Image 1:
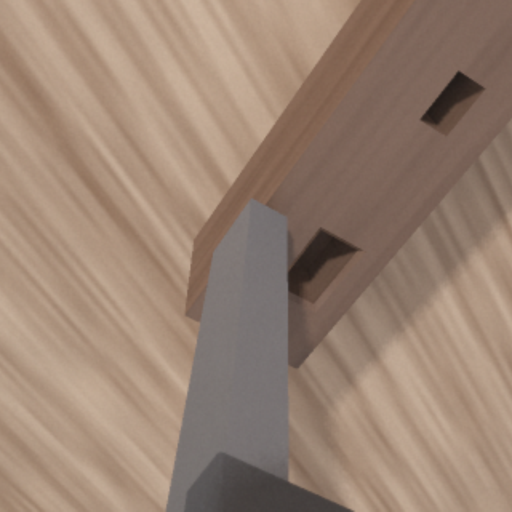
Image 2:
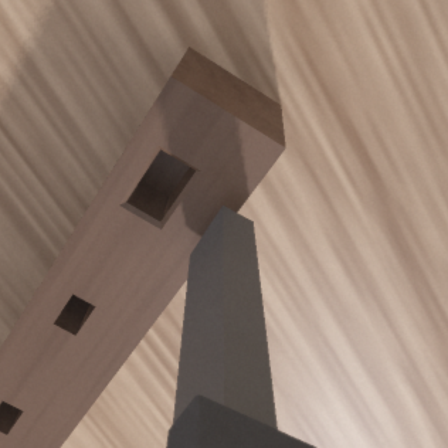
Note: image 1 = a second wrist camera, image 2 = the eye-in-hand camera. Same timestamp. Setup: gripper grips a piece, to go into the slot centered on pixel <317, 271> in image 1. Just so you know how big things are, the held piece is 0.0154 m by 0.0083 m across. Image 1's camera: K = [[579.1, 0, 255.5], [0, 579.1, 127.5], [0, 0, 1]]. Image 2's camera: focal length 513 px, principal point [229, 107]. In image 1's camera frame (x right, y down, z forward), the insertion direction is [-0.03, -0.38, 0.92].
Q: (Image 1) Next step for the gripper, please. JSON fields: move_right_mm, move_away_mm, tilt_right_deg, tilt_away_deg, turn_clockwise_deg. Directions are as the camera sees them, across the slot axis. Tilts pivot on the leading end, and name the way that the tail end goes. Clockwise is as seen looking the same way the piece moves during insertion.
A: {"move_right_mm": 13.1, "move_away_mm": 13.0, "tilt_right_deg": 5, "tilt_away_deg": -1, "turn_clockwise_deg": 2}
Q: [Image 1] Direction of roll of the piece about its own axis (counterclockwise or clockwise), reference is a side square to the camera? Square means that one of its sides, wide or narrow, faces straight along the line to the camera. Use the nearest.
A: clockwise
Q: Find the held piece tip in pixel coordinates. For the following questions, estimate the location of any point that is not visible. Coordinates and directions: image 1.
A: [249, 232]
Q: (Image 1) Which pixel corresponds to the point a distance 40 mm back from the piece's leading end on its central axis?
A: [234, 394]
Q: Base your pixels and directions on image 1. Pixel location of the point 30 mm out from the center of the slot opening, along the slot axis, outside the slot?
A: [340, 380]
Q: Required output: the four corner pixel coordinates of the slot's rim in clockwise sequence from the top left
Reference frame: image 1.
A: [321, 232], [358, 253], [314, 307], [277, 288]
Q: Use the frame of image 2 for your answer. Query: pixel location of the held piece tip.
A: [221, 236]
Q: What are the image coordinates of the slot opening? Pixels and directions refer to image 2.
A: [159, 188]
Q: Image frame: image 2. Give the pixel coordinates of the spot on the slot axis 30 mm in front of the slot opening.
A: [128, 267]
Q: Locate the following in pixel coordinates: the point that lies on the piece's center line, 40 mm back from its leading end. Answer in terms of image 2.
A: [221, 367]
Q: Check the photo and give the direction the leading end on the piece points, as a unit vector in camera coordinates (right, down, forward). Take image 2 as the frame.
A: [-0.02, -0.30, 0.95]
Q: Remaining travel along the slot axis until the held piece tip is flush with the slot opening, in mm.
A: 2 mm
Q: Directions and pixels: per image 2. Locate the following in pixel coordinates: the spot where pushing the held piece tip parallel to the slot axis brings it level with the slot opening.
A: [221, 232]
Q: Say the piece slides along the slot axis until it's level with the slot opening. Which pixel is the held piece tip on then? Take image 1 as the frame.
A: [249, 227]
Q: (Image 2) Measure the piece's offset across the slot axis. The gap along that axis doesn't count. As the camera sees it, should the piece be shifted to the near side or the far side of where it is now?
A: the near side
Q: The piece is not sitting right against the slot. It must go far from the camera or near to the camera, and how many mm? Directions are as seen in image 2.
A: Near to the camera, by 7 mm.
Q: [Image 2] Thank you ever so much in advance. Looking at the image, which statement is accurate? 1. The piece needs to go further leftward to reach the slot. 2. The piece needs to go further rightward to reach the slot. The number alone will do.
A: 1
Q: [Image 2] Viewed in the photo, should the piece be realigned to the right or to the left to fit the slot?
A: Left
